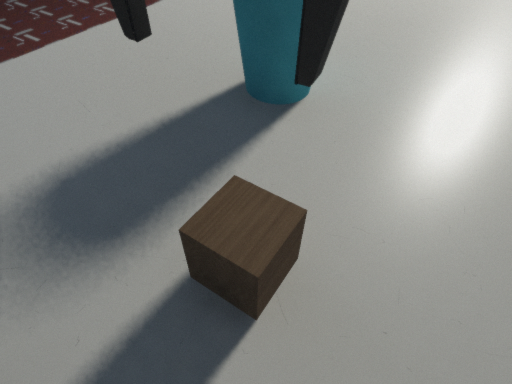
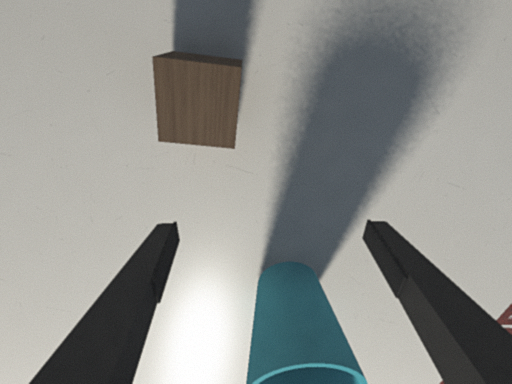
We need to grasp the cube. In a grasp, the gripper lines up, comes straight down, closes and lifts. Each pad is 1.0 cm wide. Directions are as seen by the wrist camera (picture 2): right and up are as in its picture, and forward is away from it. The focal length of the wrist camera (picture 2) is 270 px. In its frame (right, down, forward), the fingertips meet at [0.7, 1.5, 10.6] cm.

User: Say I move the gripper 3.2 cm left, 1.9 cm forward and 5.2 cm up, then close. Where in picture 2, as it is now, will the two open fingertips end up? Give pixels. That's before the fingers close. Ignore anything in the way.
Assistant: [120, 111] and [279, 111]

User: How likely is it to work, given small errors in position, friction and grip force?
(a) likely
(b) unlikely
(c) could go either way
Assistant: b

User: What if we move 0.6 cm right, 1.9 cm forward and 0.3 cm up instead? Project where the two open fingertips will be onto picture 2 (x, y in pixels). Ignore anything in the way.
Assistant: [204, 218] and [361, 216]
